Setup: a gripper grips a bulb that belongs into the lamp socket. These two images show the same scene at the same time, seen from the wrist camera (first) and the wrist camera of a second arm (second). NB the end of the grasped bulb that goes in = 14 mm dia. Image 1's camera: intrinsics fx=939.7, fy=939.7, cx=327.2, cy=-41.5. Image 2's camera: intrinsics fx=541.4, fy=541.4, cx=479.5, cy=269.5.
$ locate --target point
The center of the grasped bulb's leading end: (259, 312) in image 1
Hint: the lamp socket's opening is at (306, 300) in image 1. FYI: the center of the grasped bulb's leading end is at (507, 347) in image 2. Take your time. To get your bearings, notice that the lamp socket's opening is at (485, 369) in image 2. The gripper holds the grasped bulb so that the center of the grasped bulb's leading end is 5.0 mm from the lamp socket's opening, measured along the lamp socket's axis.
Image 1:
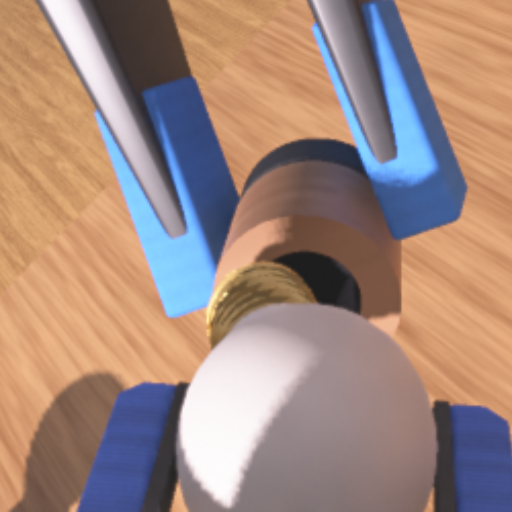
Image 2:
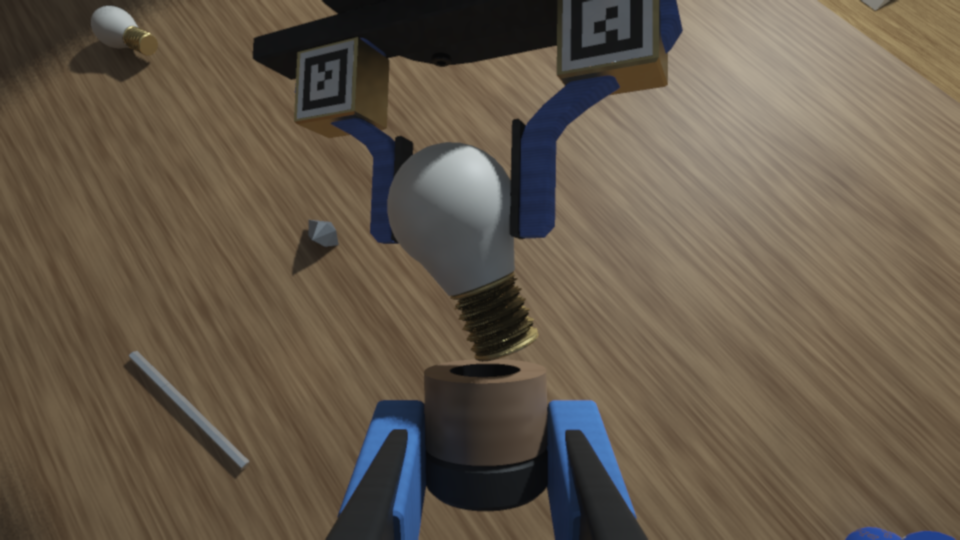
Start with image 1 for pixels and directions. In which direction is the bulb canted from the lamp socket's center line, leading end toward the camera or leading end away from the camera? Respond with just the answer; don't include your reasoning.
Away

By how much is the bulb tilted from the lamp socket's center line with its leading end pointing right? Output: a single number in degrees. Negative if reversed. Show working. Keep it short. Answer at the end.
Leading end at (259, 312)
30 mm back along its center line: (308, 443)
If it were straight, that would be at (215, 507)
The difference has a component of 79.1 px right
At about 10.47 px/mm, that's 79.1 / 10.47 = 7.6 mm
Its rear end leans asin(7.6 / 30) = 15° that way, so its leading end points left
=> -15

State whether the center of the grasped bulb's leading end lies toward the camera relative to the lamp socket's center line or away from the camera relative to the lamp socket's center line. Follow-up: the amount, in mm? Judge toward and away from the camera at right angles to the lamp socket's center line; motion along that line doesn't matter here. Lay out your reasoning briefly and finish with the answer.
Image 1: leading end at (259, 312), lamp socket at (306, 300)
Image 2: leading end at (507, 347), lamp socket at (485, 369)
Let g be the gap along the axis, d the offset away from image 1's camera, and s the offset to the right in image 1
s ≈ -5.7 mm
In image 1 it looks 2.4 mm out along the axis: 0.58 g + 0.82 d + 0.03 s = 2.4
In image 2 it looks 4.2 mm out along the axis: 0.98 g + 0.16 d + 0.11 s = 4.2
Solving: g = 5.0 mm, d = -0.4 mm
=> Toward, 0.4 mm

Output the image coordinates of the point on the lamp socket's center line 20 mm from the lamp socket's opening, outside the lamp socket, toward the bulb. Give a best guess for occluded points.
(290, 409)

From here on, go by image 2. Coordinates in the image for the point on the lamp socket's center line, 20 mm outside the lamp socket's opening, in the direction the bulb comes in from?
(483, 271)

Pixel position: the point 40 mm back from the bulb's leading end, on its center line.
(432, 156)

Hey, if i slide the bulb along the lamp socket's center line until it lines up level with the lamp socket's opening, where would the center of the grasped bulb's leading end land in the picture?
(507, 372)

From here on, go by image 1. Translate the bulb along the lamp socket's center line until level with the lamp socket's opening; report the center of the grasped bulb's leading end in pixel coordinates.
(264, 289)

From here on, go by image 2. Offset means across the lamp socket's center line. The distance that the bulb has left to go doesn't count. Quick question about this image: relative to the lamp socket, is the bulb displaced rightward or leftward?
It's displaced rightward.

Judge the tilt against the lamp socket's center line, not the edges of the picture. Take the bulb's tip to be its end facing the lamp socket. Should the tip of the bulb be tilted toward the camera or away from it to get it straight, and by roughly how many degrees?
Toward the camera, 4°

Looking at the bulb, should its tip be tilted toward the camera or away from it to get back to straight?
toward
